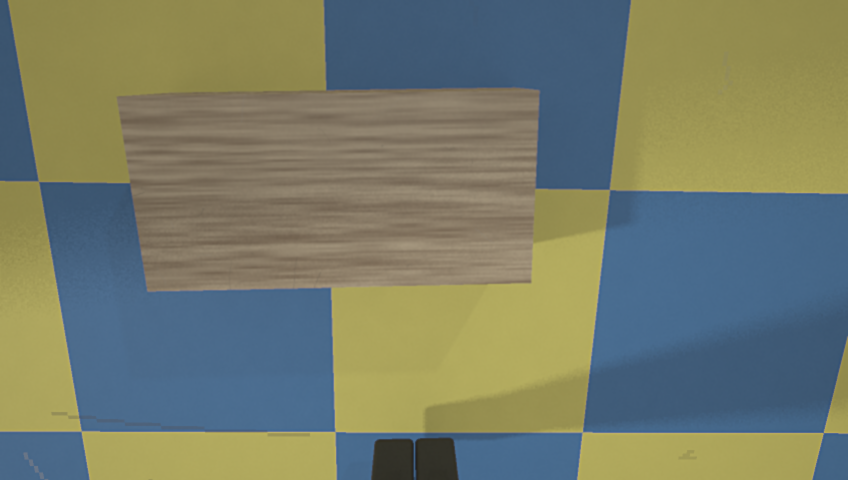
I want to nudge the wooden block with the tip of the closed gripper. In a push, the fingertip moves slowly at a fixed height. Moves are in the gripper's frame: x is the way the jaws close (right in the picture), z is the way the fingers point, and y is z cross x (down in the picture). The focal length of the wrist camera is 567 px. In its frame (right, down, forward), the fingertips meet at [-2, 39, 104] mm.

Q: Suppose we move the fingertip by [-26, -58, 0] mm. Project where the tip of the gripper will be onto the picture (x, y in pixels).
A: [237, 134]

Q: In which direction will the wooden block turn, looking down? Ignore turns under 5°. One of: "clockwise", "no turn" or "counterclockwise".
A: clockwise
